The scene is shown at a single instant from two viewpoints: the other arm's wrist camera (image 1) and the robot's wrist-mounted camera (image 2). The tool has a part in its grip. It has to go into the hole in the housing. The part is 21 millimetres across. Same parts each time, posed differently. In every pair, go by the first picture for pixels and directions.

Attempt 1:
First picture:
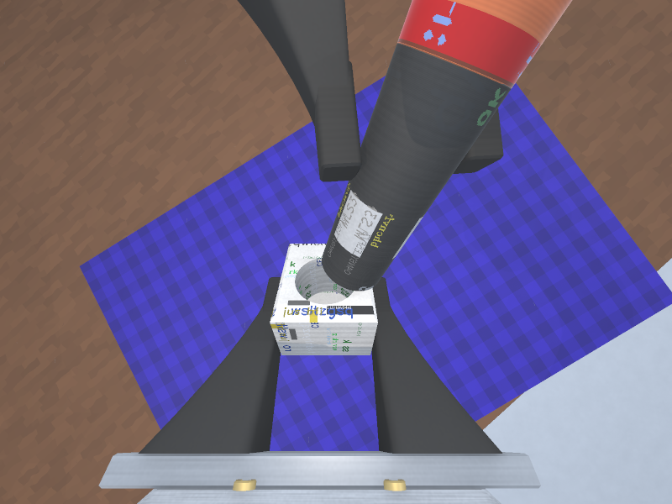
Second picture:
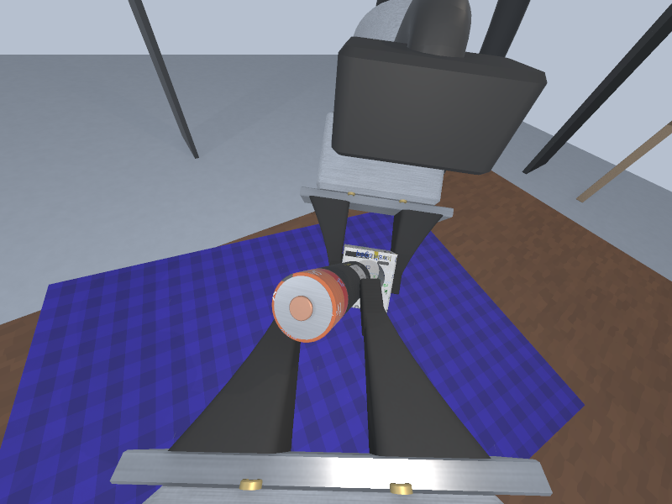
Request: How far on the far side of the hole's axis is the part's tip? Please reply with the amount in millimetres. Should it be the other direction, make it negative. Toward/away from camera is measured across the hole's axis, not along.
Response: 0.8
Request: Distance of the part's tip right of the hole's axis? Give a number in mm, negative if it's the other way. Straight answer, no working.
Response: 8.7

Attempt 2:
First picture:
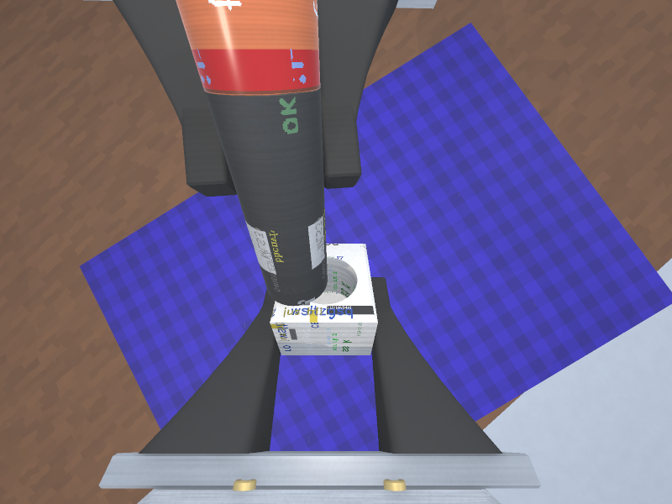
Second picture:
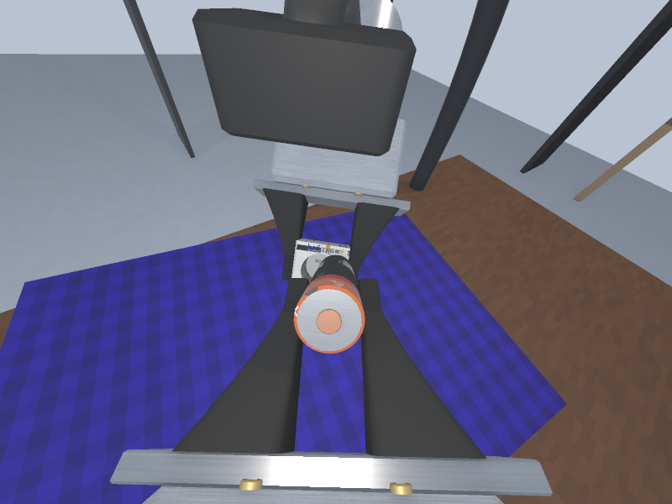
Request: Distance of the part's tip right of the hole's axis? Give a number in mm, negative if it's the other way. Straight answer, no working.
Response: -10.1

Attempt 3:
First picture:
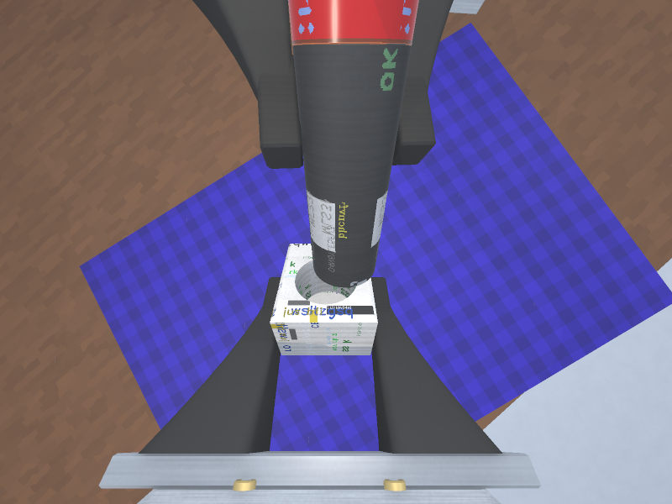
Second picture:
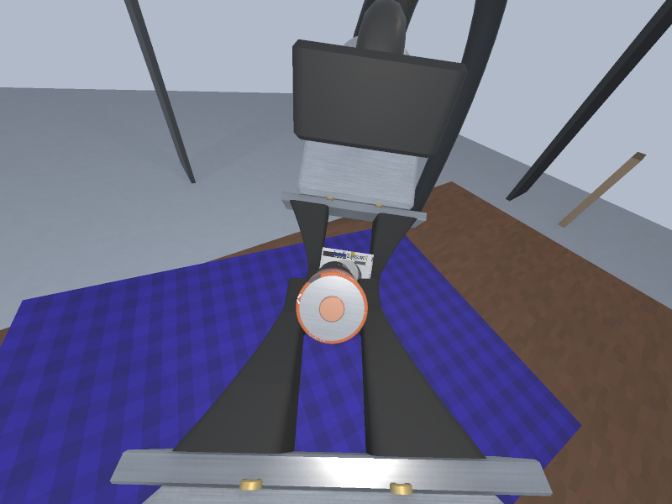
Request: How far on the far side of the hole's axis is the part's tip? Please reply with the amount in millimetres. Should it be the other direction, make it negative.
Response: 0.9
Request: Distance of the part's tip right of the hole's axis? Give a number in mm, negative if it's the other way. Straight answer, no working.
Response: 6.3
